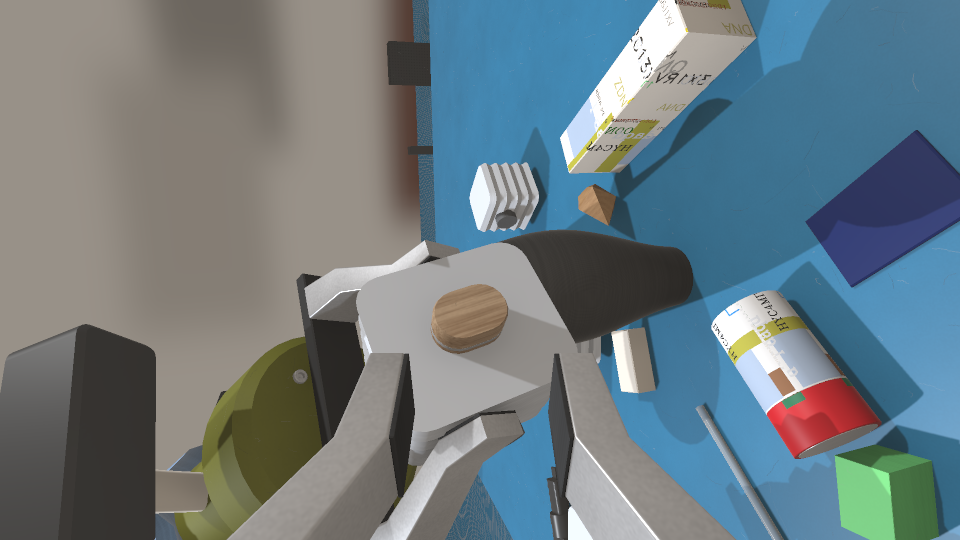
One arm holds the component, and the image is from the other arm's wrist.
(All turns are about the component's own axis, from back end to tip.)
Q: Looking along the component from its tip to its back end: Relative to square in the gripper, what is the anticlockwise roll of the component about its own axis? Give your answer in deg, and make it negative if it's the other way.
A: 6
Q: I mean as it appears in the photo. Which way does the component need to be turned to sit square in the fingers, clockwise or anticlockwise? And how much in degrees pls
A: clockwise, 6 deg
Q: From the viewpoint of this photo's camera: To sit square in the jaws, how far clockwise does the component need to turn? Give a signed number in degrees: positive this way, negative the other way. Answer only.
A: 6
